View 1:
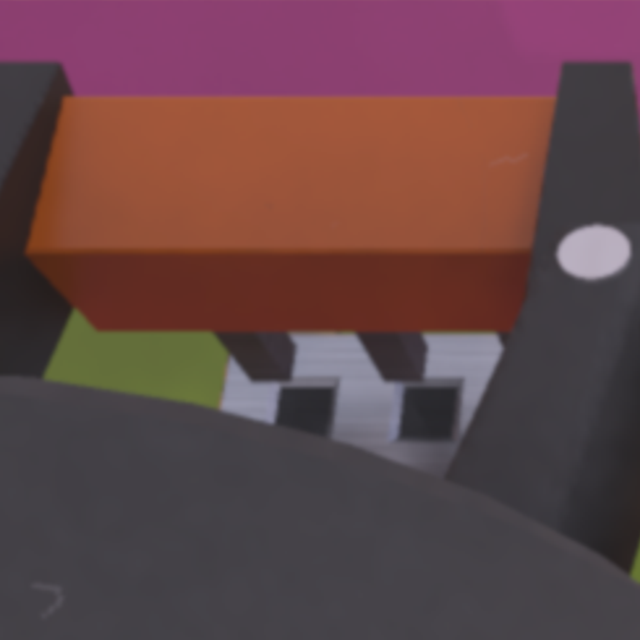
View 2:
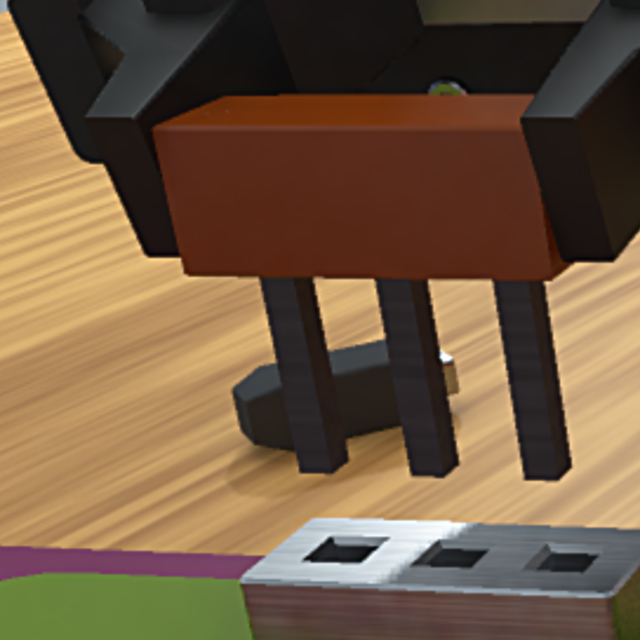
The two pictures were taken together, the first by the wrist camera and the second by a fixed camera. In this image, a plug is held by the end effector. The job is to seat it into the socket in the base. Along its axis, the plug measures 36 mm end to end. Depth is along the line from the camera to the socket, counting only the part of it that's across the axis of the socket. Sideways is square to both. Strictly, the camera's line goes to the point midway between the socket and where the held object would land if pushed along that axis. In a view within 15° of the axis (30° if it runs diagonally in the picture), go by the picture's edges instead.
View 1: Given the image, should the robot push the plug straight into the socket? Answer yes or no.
Yes. It's lined up and straight, so guide it straight in.
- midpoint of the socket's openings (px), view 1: (426, 409)
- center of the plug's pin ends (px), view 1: (406, 364)
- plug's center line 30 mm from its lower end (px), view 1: (320, 210)
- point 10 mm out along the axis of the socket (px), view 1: (403, 368)
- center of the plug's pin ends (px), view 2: (435, 470)
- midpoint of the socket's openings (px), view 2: (454, 553)
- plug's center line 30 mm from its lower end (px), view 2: (382, 174)
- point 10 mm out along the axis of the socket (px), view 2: (437, 462)
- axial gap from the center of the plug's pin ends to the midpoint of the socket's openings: 9.4 mm
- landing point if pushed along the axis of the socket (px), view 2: (451, 556)
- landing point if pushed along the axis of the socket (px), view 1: (427, 402)
